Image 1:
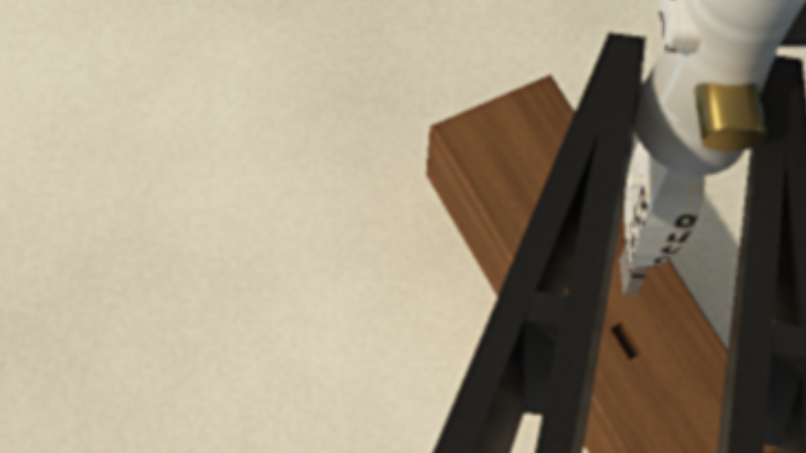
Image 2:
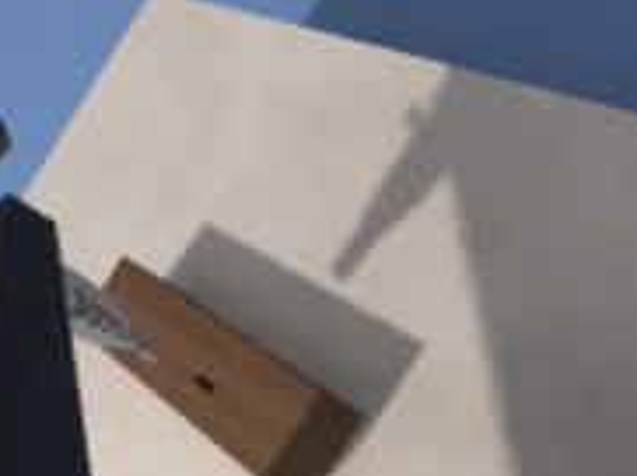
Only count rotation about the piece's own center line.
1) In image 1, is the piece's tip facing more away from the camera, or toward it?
away

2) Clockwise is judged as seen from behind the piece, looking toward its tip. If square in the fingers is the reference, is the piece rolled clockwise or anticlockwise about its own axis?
anticlockwise
